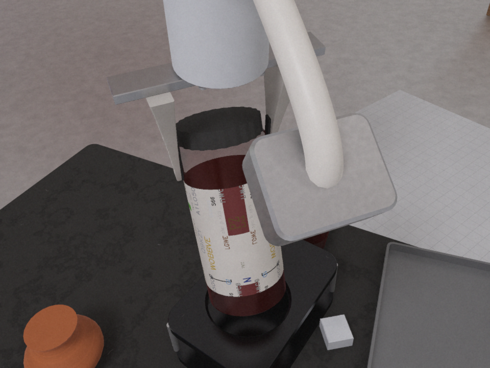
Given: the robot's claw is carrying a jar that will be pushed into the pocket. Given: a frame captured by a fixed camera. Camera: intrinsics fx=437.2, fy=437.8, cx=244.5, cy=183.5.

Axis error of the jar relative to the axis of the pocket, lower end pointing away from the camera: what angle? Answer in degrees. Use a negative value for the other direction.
-16.6
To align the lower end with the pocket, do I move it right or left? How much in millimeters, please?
left, 0.1 mm
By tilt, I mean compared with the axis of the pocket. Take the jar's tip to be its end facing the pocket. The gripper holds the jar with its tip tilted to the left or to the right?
The tip is tilted to the right.
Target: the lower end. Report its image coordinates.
(247, 291)
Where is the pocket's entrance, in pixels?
(248, 297)
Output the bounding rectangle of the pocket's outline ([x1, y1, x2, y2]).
[207, 265, 288, 335]
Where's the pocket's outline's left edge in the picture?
(207, 301)
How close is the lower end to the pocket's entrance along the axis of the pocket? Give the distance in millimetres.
8.9 mm
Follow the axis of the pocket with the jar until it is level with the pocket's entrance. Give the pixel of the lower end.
(248, 298)
